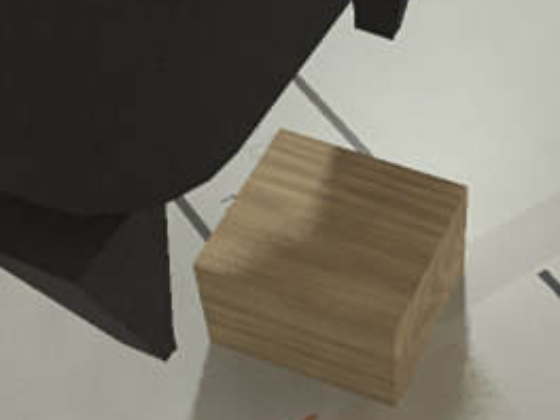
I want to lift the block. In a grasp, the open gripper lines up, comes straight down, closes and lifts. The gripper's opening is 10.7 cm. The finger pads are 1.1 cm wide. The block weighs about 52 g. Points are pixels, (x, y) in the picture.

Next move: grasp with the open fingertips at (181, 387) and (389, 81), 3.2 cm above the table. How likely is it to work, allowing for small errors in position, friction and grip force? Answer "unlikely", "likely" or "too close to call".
too close to call
